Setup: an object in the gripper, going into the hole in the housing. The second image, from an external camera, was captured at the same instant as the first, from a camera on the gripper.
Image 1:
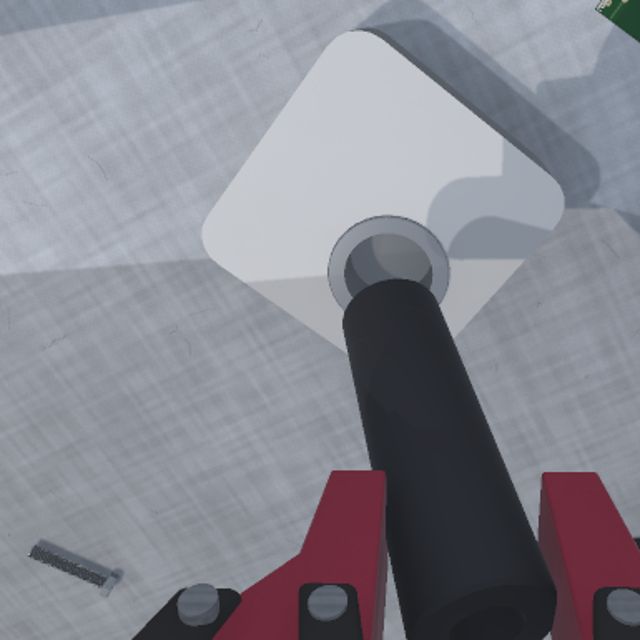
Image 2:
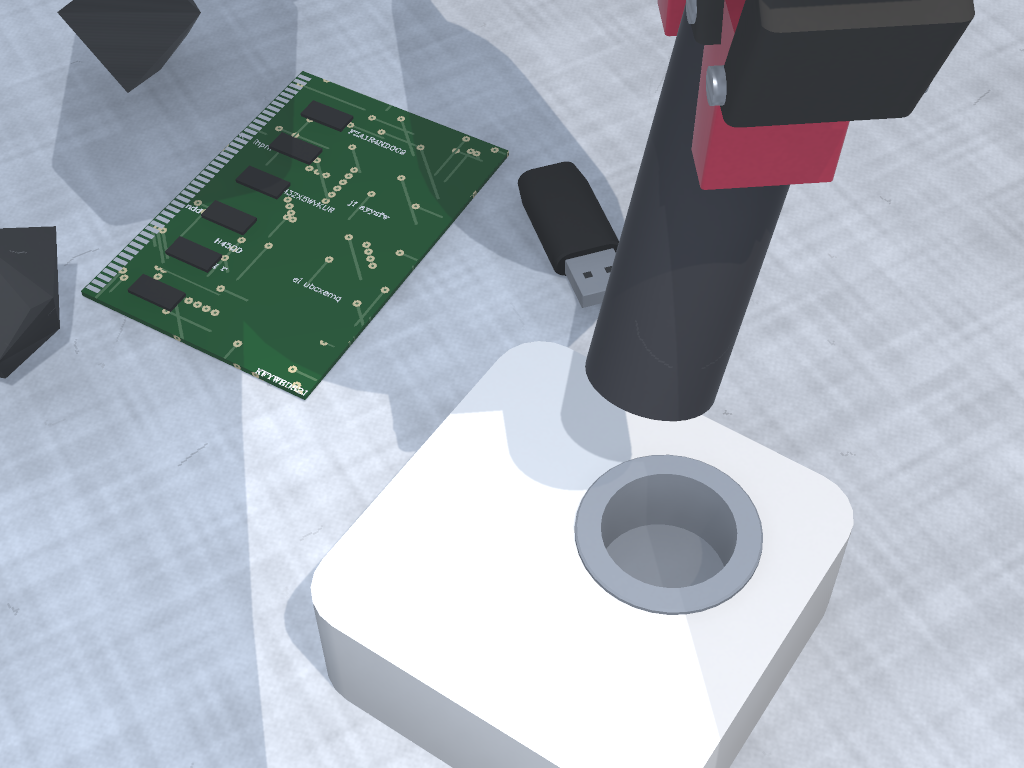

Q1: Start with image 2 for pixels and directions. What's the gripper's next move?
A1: Tilt the object's rear end 9 degrees left and 16 degrees toward the camera, pivoting on its leading end. Shift the object 6 mm right and 1 mm toward the camera. Then guide it straight in.
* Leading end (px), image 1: (391, 319)
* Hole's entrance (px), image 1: (388, 275)
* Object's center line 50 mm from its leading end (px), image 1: (449, 509)
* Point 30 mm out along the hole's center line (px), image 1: (381, 321)
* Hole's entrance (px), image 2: (668, 529)
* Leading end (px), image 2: (650, 378)
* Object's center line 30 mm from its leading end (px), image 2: (700, 221)
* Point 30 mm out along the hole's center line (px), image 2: (682, 430)
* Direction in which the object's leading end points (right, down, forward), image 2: [-0.19, 0.78, 0.60]
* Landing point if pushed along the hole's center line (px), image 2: (635, 518)
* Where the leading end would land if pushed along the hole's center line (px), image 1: (398, 256)
